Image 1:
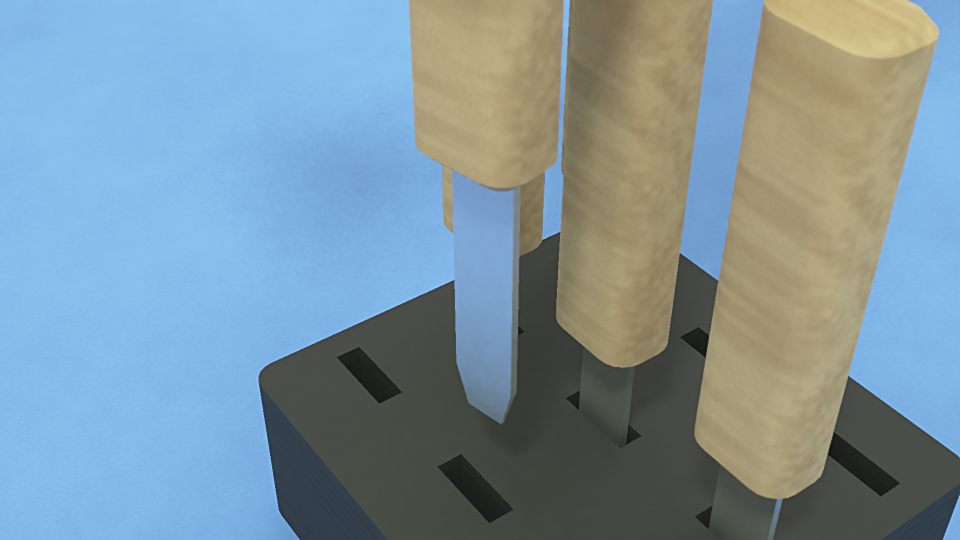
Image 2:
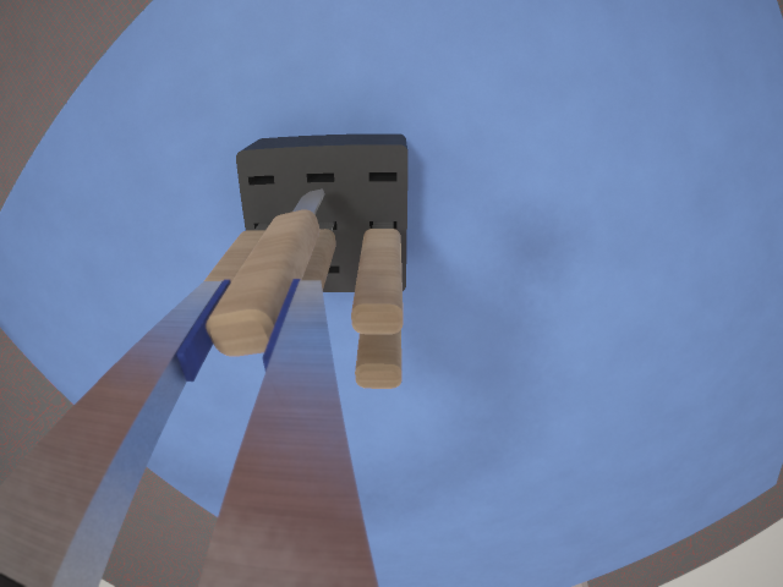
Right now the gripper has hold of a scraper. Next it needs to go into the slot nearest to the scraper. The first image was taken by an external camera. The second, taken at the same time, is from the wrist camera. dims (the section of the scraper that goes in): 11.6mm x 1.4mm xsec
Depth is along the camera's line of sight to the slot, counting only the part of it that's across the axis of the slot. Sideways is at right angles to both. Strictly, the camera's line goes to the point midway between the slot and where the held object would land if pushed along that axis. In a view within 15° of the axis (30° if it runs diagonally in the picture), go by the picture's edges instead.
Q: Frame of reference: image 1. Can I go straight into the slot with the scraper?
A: Not yet. Twist the scraper 11° clockwise, as seen from its rear end. Move the scraper 2 mm left and 2 mm towards the camera. Then guide it straight in.

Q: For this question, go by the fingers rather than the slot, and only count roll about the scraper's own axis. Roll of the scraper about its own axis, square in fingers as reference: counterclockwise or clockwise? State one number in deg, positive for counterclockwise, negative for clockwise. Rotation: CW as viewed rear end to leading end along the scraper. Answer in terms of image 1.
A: +11

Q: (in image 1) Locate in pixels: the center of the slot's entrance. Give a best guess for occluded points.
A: (474, 487)

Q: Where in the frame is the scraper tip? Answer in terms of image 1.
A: (486, 412)

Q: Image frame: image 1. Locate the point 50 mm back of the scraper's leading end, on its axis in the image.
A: (485, 153)

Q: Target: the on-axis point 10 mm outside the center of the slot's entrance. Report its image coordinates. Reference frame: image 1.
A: (474, 447)

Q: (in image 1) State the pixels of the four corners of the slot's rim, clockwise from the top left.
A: (437, 466), (461, 454), (513, 509), (489, 523)

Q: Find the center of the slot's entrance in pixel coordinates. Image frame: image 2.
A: (320, 177)

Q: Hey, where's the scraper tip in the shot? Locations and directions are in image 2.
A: (316, 190)

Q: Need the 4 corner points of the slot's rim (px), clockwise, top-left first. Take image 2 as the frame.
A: (306, 173), (334, 173), (334, 181), (307, 182)

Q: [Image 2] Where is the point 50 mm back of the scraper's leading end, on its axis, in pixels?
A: (296, 227)

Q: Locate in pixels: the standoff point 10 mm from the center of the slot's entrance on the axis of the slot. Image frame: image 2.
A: (317, 182)

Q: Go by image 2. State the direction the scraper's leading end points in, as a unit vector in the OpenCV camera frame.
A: [0.00, -0.51, 0.86]

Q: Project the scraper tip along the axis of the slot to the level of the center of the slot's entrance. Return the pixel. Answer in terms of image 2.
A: (321, 182)

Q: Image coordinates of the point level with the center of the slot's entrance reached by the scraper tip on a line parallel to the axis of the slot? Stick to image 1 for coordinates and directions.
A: (485, 480)
